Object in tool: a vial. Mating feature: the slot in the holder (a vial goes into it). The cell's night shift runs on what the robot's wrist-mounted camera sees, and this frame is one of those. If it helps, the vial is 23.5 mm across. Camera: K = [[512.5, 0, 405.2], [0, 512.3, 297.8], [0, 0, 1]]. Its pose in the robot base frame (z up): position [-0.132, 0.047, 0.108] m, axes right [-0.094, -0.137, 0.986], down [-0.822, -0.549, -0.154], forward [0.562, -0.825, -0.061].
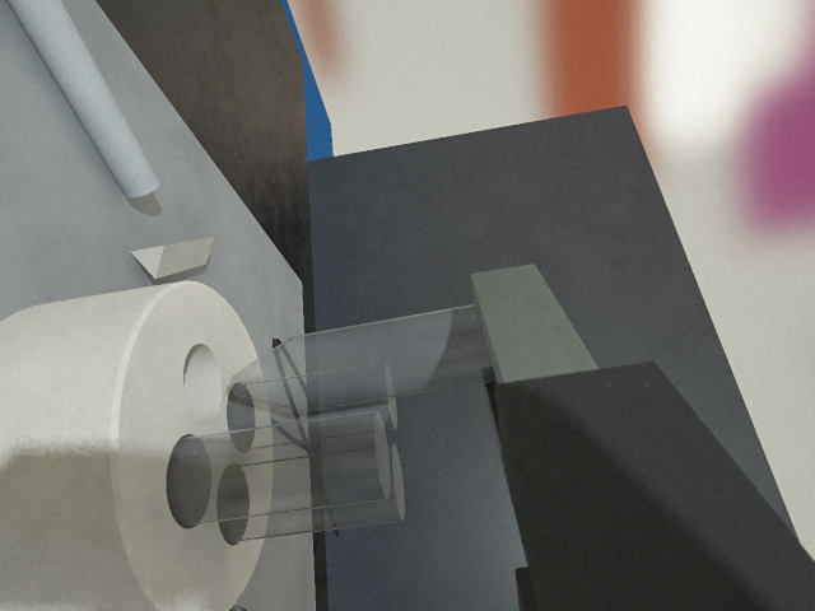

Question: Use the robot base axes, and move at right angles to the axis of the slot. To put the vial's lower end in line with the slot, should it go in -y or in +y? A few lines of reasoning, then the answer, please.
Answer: Move down in the image ≈ -1.8 mm, along [-0.88, -0.47, 0.00]
Move away from the camera ≈ -1.5 mm, along [0.47, -0.88, 0.00]
y: -1.8 × -0.47 + -1.5 × -0.88 = 2.2 mm
Answer: +y
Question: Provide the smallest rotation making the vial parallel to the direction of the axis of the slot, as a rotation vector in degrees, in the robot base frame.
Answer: [3, 0, 0]
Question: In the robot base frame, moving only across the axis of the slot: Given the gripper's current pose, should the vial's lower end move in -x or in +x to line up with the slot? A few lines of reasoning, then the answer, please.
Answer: Move down in the image ≈ -1.8 mm, along [-0.88, -0.47, 0.00]
Move away from the camera ≈ -1.5 mm, along [0.47, -0.88, 0.00]
x: -1.8 × -0.88 + -1.5 × 0.47 = 0.9 mm
Answer: +x
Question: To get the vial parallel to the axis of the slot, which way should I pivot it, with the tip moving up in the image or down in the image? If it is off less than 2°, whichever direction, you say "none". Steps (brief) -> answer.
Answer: Tip at (234, 384)
50 mm back along its center line: (390, 358)
If it were straight, that would be at (391, 361)
The difference has a component of 3.0 px up in the image
At about 3.29 px/mm, that's 3.0 / 3.29 = 0.9 mm
Its tail end leans asin(0.9 / 50) = 1° that way, so its tip points down in the image
Answer: none
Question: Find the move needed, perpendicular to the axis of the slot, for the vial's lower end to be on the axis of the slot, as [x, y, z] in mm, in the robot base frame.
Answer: [0.9, 2.1, 0.0]
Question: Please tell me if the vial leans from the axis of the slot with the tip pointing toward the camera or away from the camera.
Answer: away
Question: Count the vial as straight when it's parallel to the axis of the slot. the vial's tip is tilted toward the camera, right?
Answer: no
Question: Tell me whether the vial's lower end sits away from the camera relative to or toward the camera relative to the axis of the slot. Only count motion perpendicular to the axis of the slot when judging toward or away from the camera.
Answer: away
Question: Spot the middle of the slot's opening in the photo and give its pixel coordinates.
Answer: (204, 383)
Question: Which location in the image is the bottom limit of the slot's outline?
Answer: (208, 423)
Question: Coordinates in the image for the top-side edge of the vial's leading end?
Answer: (233, 375)
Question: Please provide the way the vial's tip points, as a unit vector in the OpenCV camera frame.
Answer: [-0.98, 0.18, 0.10]
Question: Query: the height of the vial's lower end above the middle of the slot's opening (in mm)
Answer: 9.1 mm
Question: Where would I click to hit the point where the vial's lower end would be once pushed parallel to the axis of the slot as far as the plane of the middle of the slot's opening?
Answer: (206, 388)
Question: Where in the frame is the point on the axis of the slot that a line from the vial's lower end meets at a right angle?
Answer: (232, 379)
